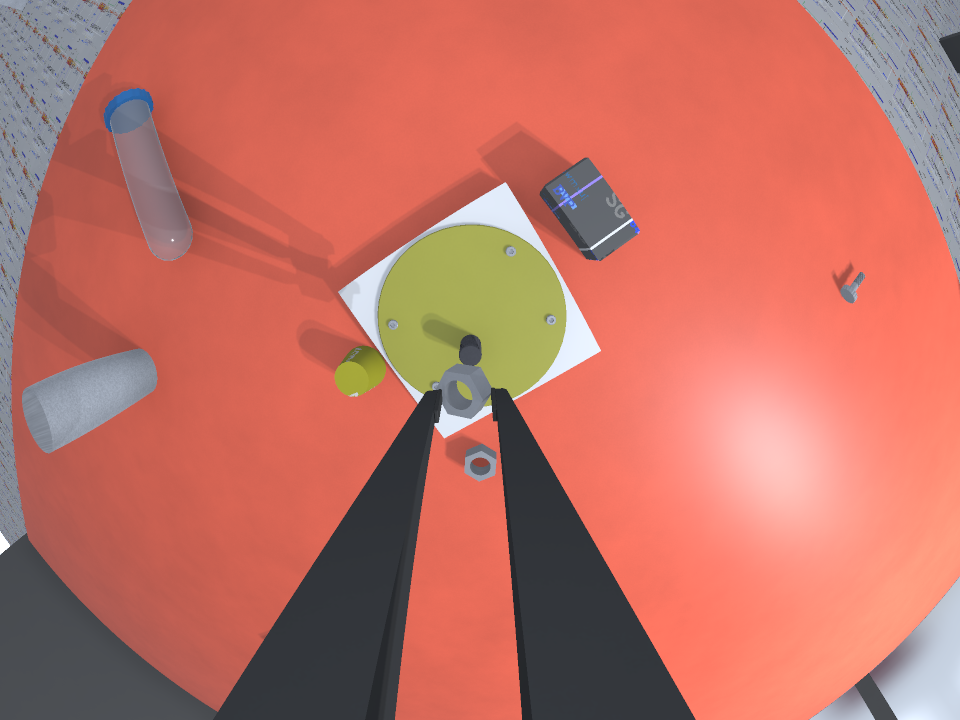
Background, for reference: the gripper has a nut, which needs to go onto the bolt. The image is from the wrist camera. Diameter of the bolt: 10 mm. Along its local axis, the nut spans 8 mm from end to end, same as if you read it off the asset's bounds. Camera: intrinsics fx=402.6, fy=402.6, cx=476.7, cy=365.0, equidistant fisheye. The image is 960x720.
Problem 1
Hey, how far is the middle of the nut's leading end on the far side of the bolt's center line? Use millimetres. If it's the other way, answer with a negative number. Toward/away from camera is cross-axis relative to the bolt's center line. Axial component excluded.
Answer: -0.2
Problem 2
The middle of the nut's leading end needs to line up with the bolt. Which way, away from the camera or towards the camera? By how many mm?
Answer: away, 0.2 mm
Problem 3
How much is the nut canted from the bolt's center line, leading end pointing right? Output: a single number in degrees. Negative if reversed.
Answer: 27
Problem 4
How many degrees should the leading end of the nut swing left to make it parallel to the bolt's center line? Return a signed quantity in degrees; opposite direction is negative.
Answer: 27
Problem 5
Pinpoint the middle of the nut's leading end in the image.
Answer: (469,386)
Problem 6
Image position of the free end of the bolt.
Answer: (470,356)
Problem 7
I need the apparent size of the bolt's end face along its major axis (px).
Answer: 22 px
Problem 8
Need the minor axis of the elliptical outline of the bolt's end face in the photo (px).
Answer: 21 px
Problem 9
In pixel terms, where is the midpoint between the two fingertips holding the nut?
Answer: (466,394)
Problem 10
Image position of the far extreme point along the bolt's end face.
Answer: (469,366)
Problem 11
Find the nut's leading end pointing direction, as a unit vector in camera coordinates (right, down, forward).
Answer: [0.45, -0.32, 0.84]
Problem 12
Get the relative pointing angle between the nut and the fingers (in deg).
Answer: 27 deg
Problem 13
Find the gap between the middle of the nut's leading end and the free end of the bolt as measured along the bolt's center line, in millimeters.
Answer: 32.4 mm
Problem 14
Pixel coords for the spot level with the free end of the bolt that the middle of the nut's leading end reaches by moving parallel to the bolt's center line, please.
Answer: (470,355)
